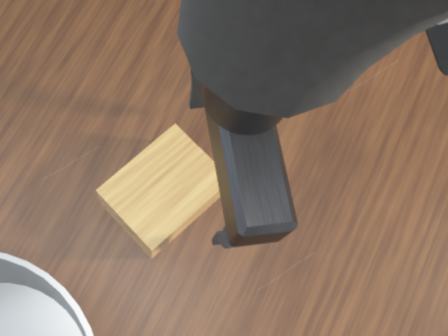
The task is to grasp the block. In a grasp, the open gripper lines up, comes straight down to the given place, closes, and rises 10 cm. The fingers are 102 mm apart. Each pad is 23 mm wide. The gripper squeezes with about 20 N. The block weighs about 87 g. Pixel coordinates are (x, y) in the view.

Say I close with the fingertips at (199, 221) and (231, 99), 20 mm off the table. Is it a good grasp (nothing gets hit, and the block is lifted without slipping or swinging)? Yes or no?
No
